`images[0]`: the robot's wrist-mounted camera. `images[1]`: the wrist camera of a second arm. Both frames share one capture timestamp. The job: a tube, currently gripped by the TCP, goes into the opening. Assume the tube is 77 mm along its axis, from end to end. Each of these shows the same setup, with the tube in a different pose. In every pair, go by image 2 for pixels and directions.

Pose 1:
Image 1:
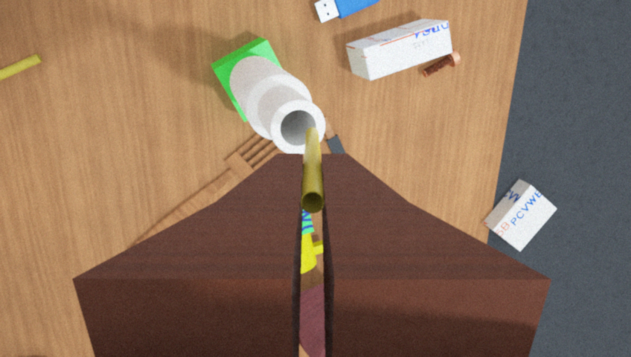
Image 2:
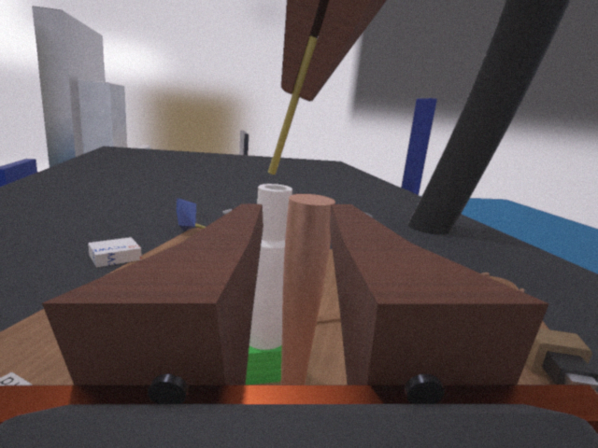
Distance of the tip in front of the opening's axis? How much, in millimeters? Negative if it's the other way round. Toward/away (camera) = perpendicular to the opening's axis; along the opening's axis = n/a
-0.8
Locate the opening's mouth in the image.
[275, 187]
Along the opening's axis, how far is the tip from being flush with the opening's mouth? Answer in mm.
8.5 mm

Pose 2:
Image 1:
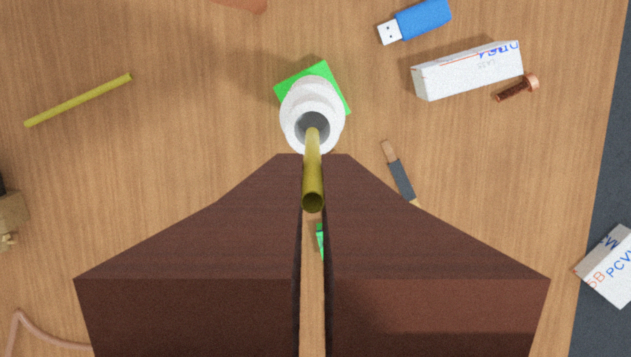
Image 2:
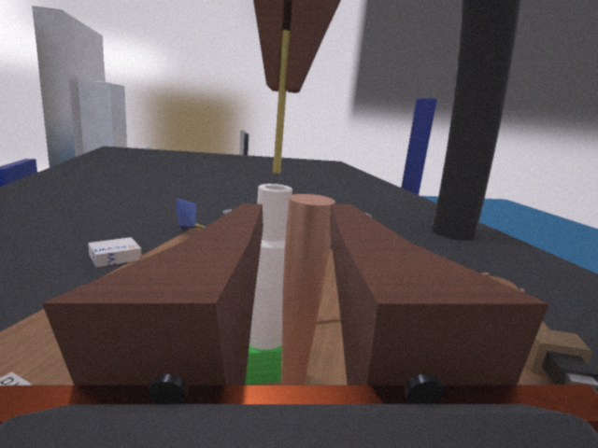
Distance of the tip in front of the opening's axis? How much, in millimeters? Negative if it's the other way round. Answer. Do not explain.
0.0
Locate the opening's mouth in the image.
[275, 187]
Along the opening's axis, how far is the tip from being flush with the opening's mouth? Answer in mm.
9.3 mm
